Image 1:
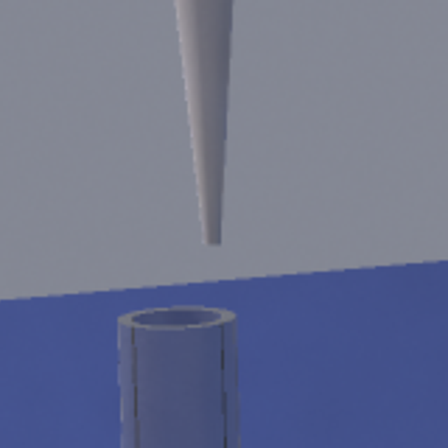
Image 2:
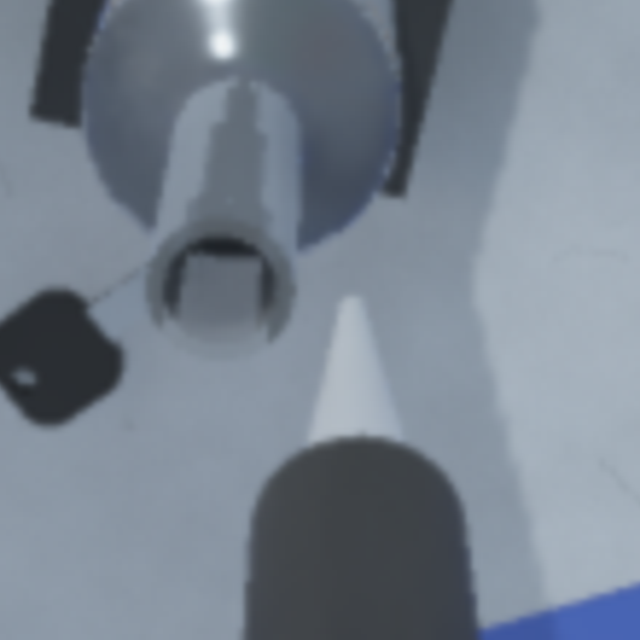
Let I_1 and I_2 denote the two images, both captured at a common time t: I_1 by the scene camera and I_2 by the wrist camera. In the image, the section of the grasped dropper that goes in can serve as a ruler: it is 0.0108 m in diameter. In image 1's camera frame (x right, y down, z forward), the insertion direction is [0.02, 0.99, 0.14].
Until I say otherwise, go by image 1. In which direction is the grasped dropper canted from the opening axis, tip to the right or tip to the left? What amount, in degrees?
0°
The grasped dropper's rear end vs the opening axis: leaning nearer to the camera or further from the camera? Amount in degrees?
0°
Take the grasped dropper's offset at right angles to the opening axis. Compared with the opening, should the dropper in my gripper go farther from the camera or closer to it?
It should go closer to the camera.
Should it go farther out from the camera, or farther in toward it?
Farther in toward the camera, 12.0 mm.
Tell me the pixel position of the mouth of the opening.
[176, 317]
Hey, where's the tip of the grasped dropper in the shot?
[212, 244]
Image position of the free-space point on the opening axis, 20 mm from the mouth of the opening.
[171, 157]
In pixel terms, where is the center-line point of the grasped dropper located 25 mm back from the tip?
[205, 50]
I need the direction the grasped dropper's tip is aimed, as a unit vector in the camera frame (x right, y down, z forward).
[0.02, 0.99, 0.14]
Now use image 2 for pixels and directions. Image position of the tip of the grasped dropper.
[352, 306]
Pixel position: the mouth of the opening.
[220, 290]
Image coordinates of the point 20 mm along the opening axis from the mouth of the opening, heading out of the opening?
[212, 362]
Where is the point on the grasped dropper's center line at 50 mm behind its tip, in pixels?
[358, 521]
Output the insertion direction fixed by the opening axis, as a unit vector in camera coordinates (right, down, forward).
[-0.01, -0.43, 0.90]
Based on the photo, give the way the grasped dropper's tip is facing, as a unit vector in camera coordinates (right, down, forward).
[-0.01, -0.43, 0.90]
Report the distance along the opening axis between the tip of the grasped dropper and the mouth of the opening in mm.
7.2 mm
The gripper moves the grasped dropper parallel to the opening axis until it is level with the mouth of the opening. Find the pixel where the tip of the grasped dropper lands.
[351, 281]
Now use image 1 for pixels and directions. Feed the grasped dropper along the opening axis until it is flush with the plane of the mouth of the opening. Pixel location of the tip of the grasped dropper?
[214, 299]
